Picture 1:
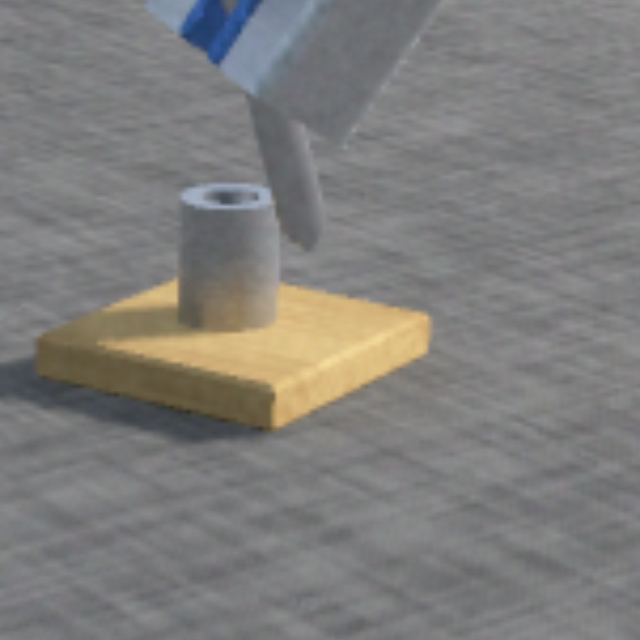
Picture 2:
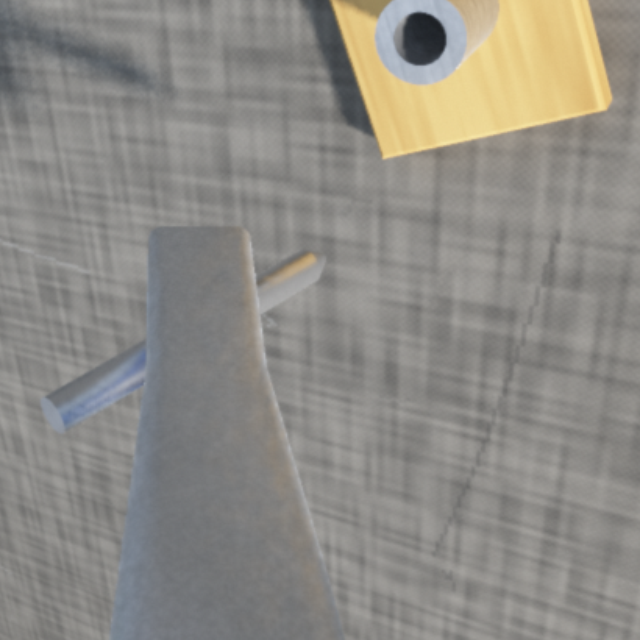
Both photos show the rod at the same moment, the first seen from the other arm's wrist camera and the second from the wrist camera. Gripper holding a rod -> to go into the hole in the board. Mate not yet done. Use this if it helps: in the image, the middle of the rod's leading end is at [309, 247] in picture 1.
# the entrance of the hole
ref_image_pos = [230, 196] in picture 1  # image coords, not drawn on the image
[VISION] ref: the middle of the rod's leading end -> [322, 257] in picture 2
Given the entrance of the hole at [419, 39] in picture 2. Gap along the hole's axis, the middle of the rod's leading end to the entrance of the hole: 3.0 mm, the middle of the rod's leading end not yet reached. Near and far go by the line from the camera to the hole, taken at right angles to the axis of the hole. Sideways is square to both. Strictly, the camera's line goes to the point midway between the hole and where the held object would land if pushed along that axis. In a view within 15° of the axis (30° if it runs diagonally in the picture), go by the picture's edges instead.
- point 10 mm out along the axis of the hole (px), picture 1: [233, 100]
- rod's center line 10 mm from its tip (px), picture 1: [285, 154]
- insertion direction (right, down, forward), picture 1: [-0.04, 0.99, 0.10]
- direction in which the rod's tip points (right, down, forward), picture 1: [0.18, 0.92, 0.36]
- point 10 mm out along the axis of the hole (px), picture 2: [387, 67]
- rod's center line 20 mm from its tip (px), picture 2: [204, 326]
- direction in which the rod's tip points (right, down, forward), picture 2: [0.77, -0.43, 0.47]
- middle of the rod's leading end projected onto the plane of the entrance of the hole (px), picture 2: [331, 246]
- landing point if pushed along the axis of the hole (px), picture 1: [308, 279]
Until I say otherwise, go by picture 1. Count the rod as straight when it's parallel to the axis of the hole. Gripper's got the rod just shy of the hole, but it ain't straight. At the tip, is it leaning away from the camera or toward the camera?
Away
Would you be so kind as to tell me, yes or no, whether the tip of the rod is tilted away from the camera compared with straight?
Yes
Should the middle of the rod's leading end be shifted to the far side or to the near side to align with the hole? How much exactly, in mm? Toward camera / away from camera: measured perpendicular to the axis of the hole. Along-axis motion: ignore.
29 mm to the far side
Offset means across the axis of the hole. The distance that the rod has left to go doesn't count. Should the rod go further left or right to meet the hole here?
left
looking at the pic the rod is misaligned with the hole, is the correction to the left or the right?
to the left
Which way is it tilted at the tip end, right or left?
right
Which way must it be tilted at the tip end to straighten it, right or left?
left
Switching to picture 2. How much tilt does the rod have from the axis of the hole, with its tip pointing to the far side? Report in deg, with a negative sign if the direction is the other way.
-16
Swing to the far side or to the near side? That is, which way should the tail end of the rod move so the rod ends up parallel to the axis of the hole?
near side
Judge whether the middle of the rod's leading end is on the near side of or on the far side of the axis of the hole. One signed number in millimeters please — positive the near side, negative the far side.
-28
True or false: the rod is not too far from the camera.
False
